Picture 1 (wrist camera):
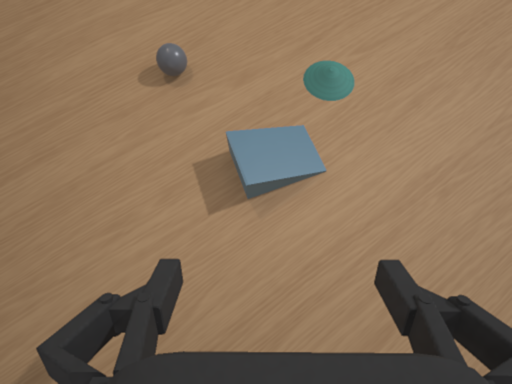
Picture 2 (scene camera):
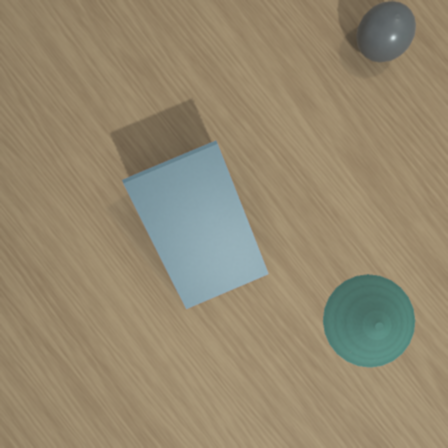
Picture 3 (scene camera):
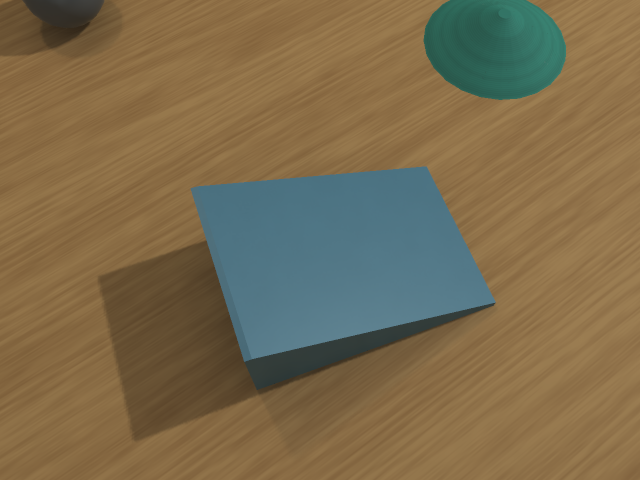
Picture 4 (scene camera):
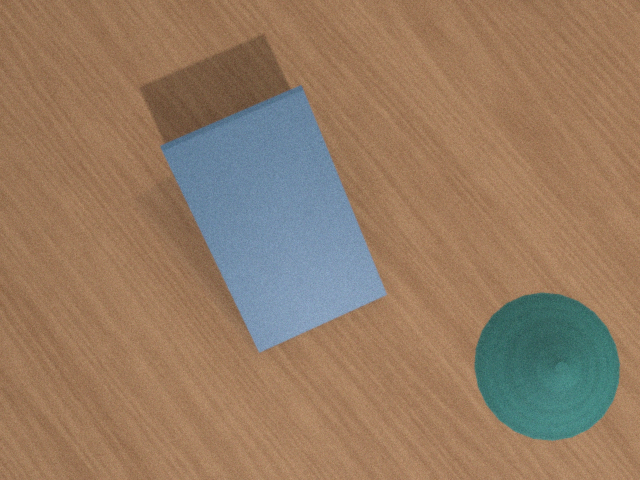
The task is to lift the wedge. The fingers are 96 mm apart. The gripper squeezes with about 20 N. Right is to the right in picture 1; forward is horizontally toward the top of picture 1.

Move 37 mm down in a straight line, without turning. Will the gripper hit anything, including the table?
No.
